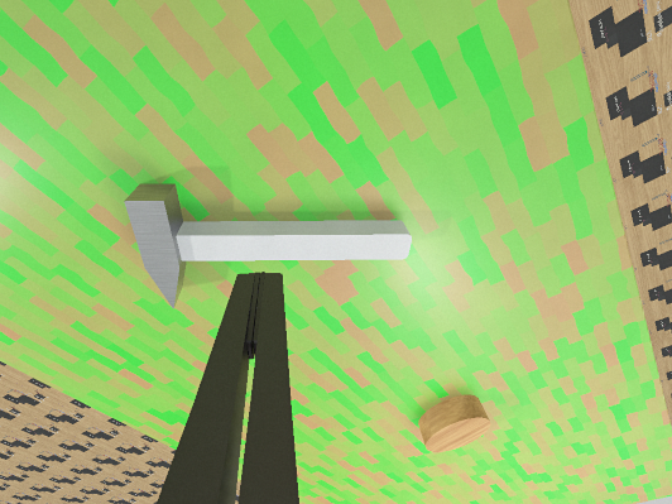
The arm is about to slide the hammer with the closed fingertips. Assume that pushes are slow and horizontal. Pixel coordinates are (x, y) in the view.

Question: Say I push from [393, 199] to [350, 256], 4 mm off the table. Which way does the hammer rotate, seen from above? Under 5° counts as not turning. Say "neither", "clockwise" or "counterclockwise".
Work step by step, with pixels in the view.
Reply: In the view, it goes mostly down.
The center of mass is at [176, 240]. Projected to the push's height, it's at [180, 233].
The push's line passes right of the center of mass.
Pushing down, right of the center of mass, turns it clockwise.
Answer: clockwise
